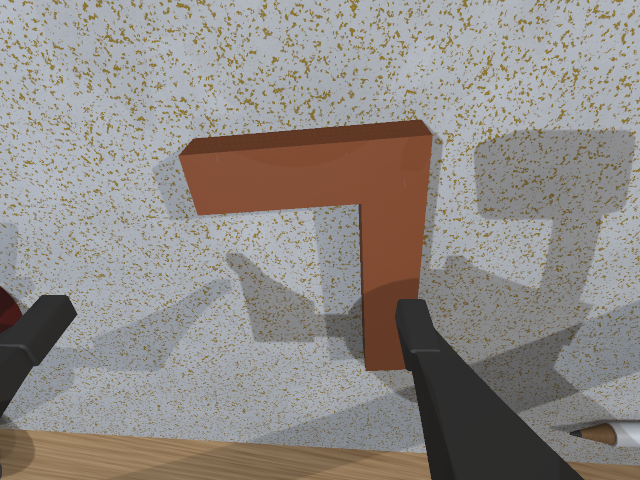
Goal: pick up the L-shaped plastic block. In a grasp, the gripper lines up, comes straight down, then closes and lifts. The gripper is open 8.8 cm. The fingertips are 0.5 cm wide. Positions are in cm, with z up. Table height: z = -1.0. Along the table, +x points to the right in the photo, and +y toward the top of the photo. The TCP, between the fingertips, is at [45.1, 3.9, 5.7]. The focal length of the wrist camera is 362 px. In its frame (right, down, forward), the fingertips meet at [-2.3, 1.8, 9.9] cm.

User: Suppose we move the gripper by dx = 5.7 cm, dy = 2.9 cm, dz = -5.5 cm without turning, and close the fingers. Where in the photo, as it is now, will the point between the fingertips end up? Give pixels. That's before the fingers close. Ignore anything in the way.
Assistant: [417, 136]

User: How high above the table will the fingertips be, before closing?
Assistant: 1.1 cm

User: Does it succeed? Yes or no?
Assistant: No
